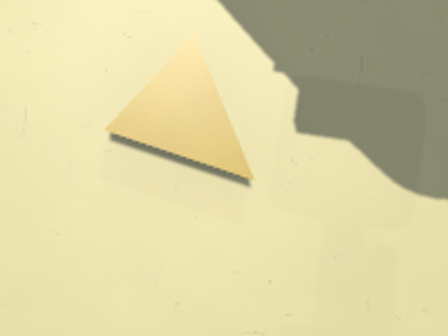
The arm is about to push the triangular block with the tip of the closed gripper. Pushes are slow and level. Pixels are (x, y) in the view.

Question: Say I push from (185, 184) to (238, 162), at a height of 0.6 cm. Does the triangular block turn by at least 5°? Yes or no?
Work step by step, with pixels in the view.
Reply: In the view, it goes mostly right.
The center of mass is at (184, 115).
The push's line passes below the center of mass.
Pushing right, below the center of mass, turns it counterclockwise.
Answer: Yes
